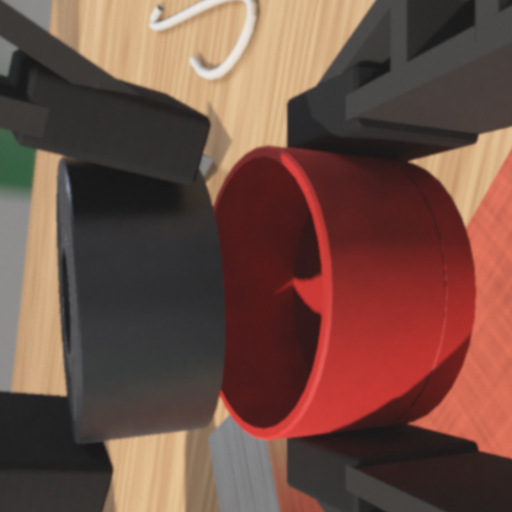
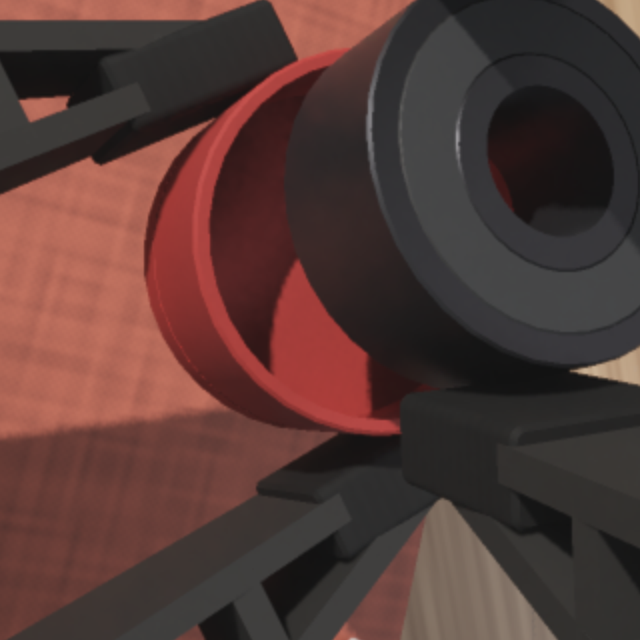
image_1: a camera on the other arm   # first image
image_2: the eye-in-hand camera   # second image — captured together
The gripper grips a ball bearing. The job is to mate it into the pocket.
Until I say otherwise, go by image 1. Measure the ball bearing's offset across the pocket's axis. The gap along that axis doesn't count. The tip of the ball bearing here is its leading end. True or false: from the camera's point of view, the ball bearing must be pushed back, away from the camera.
False
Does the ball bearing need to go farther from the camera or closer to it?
Closer to the camera, by 5.0 mm.
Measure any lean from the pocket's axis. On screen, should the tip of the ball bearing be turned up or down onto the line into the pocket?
down
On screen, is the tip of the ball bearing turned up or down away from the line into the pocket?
up
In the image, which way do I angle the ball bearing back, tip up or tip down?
Tip down
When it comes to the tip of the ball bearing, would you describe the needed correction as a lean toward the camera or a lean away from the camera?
Away
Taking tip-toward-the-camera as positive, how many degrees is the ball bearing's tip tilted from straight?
8.8 degrees
